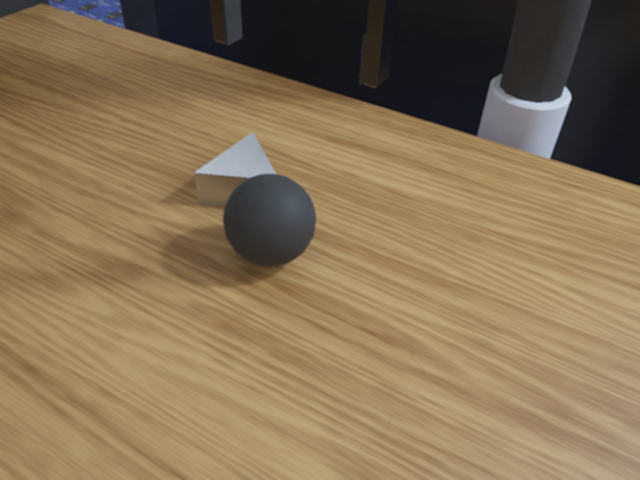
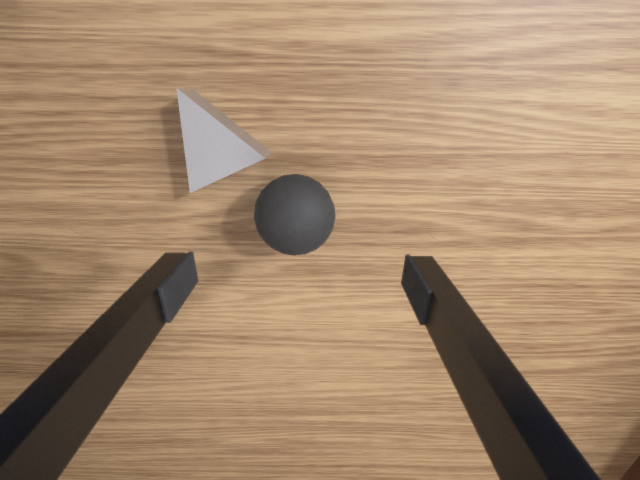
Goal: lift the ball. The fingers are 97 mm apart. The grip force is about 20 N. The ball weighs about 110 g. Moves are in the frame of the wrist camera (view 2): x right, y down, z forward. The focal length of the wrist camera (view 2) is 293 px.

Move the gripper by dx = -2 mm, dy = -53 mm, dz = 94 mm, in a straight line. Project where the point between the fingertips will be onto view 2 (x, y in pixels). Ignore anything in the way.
[305, 189]

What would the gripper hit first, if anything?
Nothing

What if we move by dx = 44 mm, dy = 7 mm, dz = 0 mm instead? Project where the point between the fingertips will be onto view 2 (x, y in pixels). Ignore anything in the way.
[394, 282]

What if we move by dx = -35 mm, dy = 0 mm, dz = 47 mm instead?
[249, 260]
